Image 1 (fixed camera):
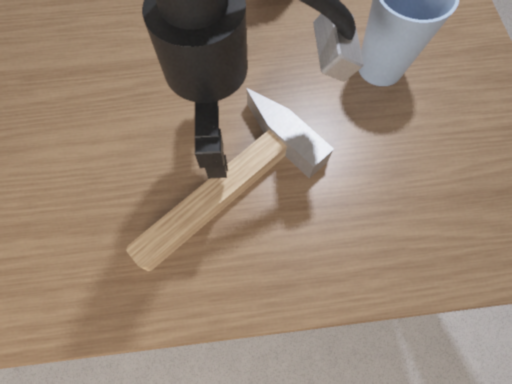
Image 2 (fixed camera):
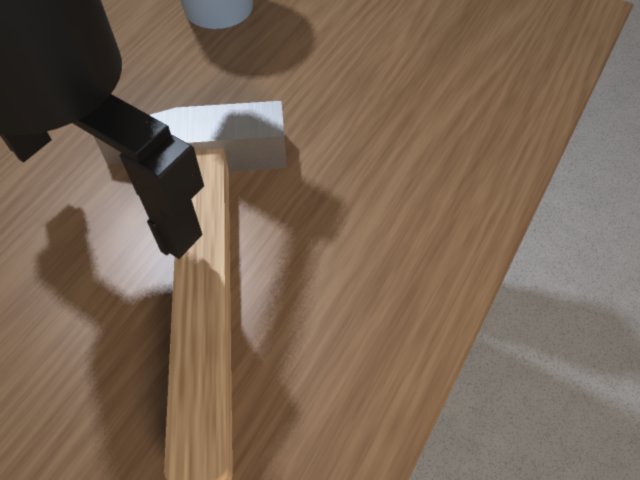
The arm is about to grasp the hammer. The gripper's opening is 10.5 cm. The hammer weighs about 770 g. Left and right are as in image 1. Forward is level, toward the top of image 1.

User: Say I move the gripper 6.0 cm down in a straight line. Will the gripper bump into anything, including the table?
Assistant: Yes.
